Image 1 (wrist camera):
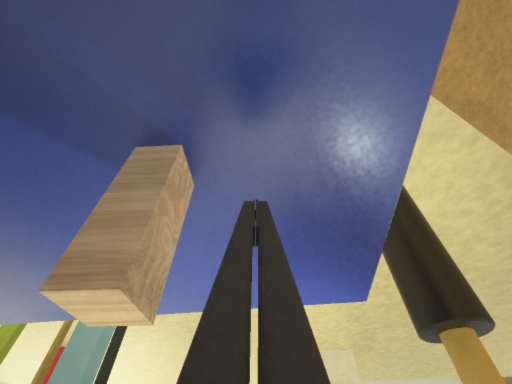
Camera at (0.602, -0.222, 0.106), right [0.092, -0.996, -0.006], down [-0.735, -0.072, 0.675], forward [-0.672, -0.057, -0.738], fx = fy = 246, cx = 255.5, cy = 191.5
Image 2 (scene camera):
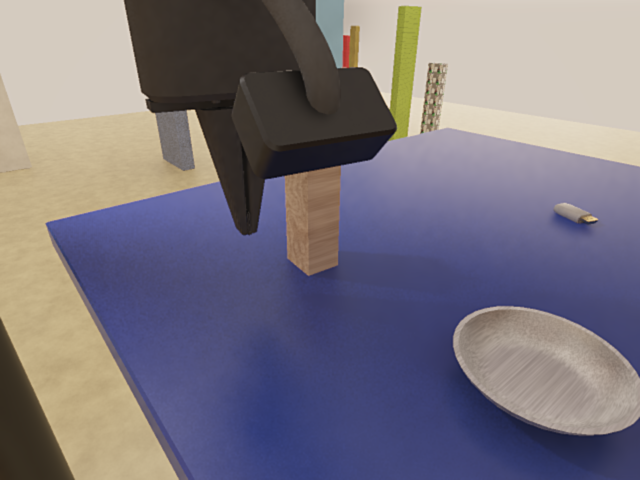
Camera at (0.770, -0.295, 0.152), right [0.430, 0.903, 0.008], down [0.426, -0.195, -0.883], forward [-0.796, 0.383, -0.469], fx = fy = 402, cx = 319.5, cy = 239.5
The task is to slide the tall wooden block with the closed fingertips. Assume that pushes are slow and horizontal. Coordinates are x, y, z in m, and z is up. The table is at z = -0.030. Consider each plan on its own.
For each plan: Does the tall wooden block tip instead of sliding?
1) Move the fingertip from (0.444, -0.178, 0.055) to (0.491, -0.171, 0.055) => Yes
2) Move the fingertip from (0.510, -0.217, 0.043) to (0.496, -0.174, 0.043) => Yes
